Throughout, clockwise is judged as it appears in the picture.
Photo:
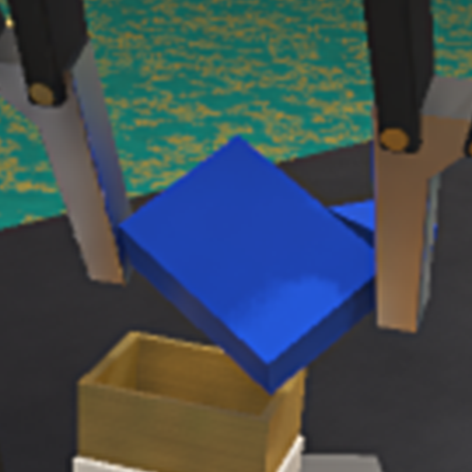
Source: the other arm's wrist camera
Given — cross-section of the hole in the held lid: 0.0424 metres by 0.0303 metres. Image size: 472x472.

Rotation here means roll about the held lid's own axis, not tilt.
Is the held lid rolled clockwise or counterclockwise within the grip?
Clockwise
